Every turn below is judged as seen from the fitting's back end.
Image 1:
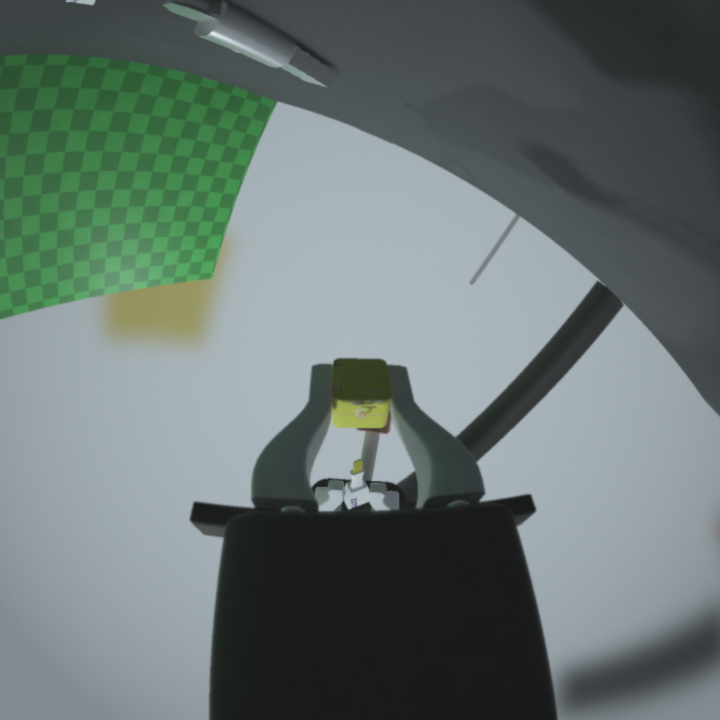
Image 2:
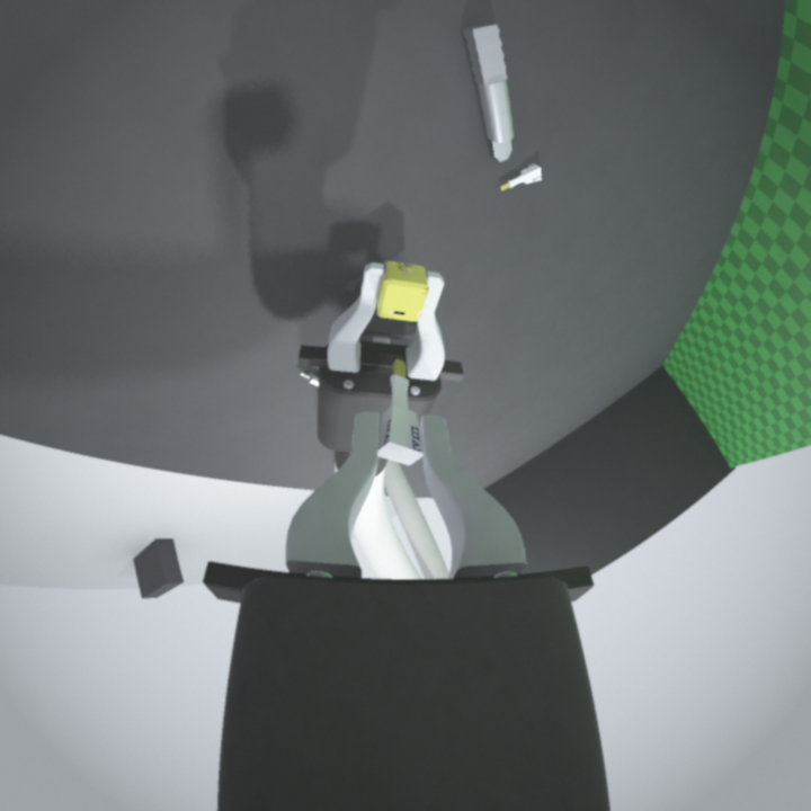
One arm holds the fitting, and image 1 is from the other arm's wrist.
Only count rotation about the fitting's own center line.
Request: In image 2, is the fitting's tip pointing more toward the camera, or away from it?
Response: Away
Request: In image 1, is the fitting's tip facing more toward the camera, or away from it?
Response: Toward
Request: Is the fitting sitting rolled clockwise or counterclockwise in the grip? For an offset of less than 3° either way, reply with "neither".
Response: Clockwise
